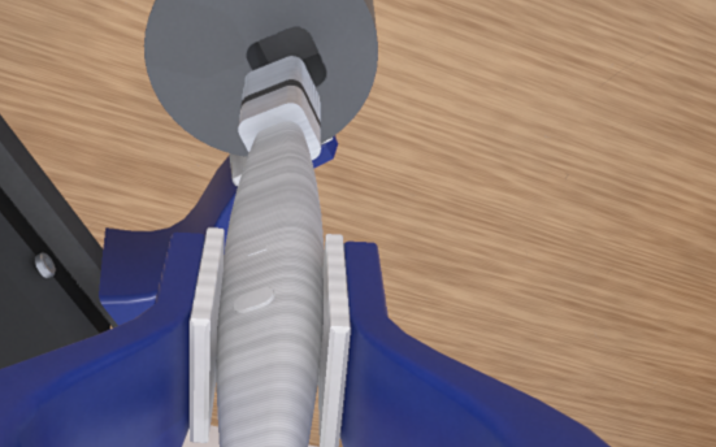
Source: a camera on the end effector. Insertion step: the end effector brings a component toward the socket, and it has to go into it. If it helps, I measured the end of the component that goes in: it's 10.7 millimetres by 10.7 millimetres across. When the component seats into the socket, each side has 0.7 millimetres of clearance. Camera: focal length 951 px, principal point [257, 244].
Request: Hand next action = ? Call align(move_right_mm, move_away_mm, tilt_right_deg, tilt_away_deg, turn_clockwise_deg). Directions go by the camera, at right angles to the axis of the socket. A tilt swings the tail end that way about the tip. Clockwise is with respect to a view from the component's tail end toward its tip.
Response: align(0.4, 0.3, -1, 0, 0)
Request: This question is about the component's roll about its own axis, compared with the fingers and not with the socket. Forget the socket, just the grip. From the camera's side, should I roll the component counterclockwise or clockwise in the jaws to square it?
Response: clockwise
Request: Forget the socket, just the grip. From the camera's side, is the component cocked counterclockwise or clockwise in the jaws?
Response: counterclockwise
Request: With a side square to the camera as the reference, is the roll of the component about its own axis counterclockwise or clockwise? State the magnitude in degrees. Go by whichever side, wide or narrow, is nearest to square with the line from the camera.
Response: 26.7° counterclockwise
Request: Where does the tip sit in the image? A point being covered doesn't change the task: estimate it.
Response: [282, 89]
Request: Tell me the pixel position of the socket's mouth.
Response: [286, 65]
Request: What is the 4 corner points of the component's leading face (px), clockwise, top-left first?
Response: [242, 75], [297, 52], [321, 103], [267, 124]
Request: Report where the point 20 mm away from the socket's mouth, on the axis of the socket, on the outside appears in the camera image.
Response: [282, 120]
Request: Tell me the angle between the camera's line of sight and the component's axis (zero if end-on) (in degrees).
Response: 27.2
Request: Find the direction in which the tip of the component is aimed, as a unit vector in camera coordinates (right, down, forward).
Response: [0.05, -0.59, 0.80]
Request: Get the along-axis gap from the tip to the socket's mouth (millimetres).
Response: 9.9
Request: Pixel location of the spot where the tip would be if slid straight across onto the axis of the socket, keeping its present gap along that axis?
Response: [284, 91]
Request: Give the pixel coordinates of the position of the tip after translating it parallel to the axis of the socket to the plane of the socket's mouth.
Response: [284, 63]
